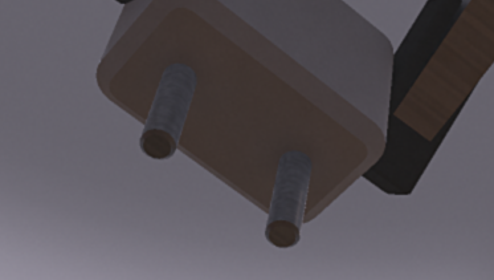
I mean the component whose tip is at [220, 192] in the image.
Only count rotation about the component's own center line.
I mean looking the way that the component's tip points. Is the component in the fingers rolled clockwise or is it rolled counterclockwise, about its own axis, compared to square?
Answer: Counterclockwise
